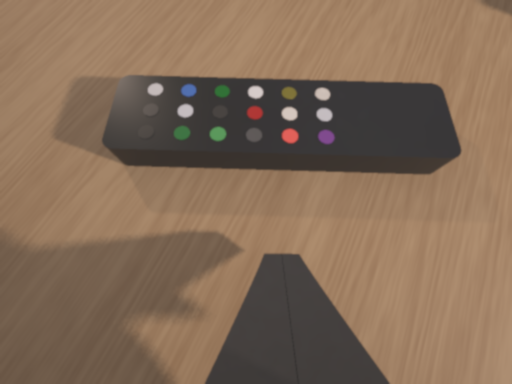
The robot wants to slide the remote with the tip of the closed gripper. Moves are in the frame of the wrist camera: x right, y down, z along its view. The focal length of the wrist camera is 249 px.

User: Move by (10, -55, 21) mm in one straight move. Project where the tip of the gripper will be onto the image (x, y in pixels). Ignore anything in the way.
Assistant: (297, 129)

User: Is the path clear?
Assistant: No
